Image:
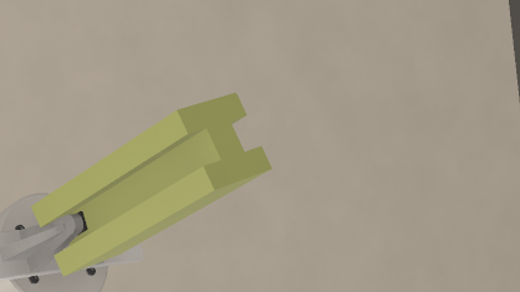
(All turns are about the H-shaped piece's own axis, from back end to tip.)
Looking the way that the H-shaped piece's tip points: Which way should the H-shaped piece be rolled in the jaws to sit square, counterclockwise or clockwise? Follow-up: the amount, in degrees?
Counterclockwise, 11°

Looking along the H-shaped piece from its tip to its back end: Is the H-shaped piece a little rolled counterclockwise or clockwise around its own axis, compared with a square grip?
Counterclockwise

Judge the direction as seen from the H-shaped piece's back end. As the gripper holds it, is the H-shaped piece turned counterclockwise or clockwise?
Clockwise

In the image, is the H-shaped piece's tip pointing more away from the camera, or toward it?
Toward

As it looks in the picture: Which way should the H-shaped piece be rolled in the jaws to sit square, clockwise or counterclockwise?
Clockwise
